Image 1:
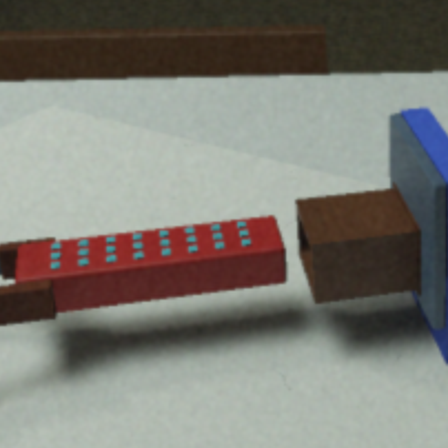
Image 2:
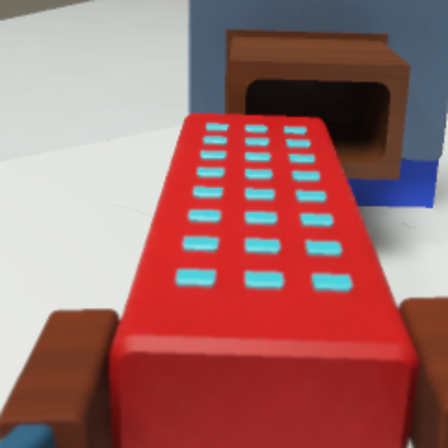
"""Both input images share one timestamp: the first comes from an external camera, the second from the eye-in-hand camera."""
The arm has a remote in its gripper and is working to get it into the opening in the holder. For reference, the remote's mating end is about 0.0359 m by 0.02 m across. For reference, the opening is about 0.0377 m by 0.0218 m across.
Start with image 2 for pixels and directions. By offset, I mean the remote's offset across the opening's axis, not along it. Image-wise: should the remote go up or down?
Up
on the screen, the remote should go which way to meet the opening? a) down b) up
b
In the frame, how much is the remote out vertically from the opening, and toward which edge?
5.9 mm, toward the bottom edge
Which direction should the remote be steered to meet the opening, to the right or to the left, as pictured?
It should be steered to the right.
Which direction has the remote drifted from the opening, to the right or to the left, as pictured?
It has drifted to the left.
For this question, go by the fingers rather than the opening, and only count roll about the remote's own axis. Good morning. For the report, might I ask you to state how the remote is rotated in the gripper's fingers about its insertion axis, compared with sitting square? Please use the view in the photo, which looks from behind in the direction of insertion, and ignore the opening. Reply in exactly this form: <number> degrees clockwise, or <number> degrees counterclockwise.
4 degrees clockwise
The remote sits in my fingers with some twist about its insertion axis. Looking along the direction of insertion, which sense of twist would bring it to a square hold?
Counterclockwise
